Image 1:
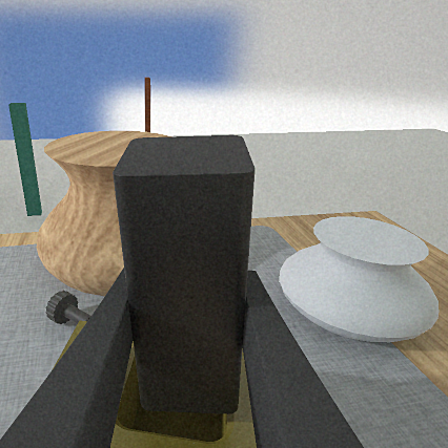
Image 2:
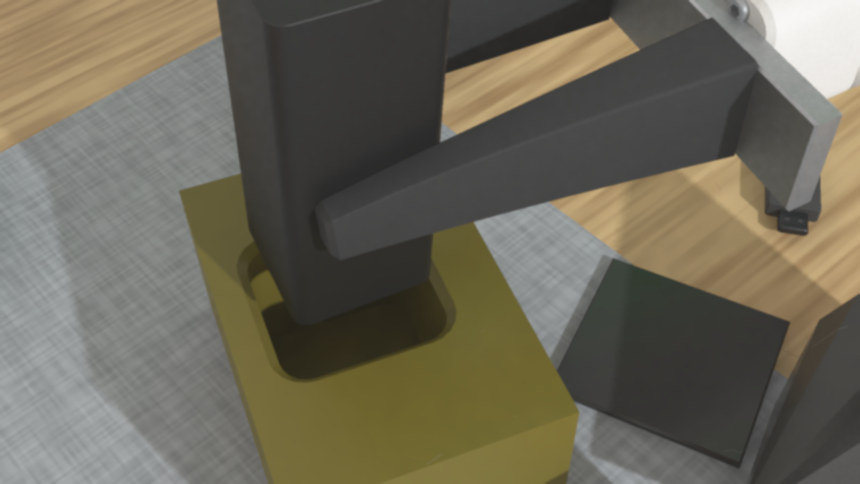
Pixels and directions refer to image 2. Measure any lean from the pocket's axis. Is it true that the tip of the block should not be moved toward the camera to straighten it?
No

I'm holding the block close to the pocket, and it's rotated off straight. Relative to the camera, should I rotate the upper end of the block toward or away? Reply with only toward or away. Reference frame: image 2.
away

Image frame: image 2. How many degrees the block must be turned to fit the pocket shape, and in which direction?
5° clockwise

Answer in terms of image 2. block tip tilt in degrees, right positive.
-3

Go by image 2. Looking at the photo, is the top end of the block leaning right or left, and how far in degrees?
Right, 3°

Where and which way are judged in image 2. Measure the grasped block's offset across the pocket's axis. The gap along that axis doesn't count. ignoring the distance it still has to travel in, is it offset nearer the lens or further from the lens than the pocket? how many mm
further from the lens, 5 mm

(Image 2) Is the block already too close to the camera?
No
